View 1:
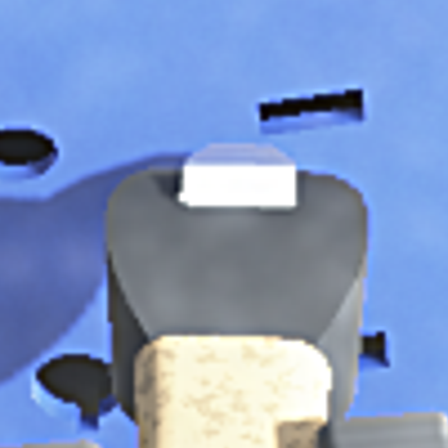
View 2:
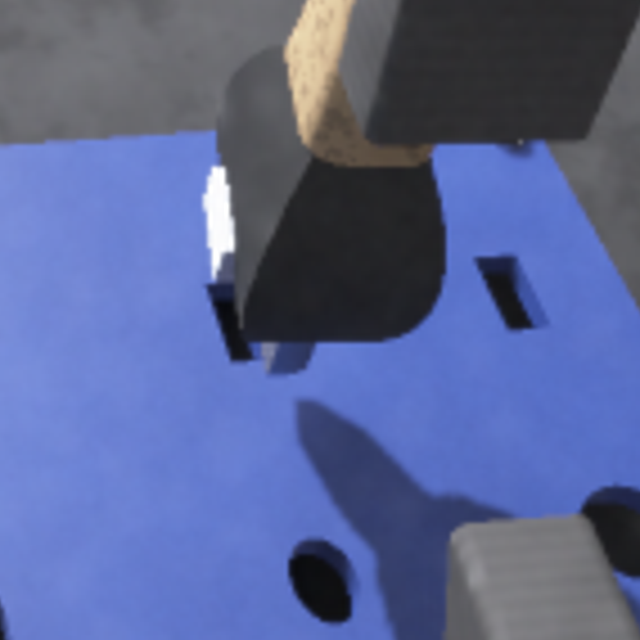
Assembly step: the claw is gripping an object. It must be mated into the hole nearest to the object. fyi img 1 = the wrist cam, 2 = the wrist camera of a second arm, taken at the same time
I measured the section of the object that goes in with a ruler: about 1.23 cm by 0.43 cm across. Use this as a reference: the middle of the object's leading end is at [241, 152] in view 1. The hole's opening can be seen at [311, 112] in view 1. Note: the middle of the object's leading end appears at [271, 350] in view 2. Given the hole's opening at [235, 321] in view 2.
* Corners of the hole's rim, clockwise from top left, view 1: [256, 103], [362, 88], [366, 121], [261, 136]
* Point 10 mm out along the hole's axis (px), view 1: [319, 156]
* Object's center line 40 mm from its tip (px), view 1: [231, 372]
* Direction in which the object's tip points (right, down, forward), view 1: [0.07, -0.54, 0.84]
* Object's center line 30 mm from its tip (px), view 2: [329, 185]
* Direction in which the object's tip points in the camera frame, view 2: [-0.13, 0.58, 0.80]
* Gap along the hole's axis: 5 mm
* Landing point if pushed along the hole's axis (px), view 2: [263, 377]
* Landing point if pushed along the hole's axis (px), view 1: [239, 130]
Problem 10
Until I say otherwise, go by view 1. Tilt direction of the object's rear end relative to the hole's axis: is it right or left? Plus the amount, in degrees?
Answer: Left, 3.7°
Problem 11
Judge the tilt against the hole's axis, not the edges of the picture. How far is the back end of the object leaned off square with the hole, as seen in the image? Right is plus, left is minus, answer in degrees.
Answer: -3.7°
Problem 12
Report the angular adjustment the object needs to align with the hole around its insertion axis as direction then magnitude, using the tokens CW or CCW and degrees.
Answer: CCW 8.9
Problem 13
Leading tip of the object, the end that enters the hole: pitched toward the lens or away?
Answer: Away
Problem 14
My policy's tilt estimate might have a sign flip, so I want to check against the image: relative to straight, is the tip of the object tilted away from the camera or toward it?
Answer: The tip is tilted away from the camera.
